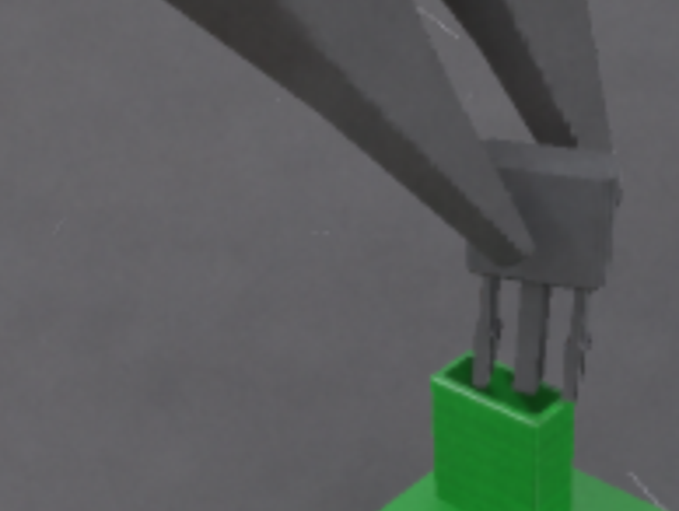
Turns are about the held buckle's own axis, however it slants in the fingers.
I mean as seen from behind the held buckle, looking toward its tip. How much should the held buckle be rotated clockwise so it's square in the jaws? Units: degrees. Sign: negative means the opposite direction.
31
